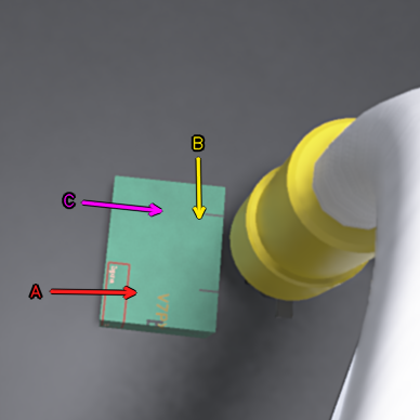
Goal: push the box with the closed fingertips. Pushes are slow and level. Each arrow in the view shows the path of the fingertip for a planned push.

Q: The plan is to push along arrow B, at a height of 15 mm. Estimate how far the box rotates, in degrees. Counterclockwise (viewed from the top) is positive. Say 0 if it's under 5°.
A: -14

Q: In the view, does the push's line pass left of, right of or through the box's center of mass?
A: Right of it

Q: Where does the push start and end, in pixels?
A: From (198, 158) to (199, 216)
